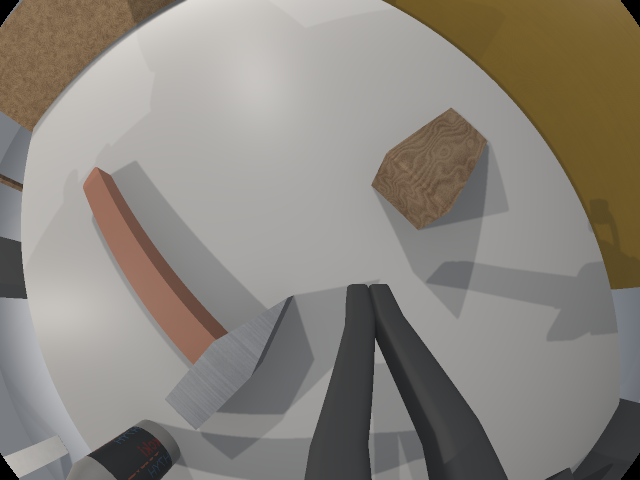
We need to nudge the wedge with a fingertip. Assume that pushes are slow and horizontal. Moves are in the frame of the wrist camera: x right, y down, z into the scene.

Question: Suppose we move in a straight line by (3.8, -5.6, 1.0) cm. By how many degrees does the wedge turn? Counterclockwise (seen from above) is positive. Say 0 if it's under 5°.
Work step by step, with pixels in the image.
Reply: The push goes from (367, 295) to (429, 185).
In the image, it goes mostly up.
The center of mass is at (435, 162). Projected to the push's height, it's at (446, 150).
The push's line passes through the center of mass.
Pushing up, through the center of mass, slides it with almost no turn.
Answer: 0
